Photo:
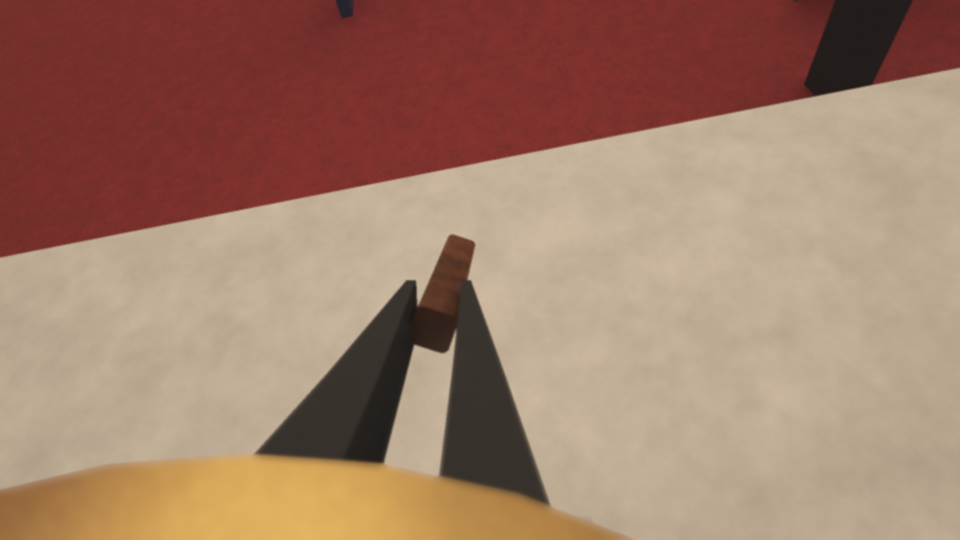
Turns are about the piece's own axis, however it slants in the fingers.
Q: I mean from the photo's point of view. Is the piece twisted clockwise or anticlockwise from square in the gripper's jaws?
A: clockwise
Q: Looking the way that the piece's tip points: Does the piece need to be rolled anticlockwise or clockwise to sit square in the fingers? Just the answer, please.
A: anticlockwise
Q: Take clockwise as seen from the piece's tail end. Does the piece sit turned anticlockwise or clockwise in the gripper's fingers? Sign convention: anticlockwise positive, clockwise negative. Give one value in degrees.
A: -18
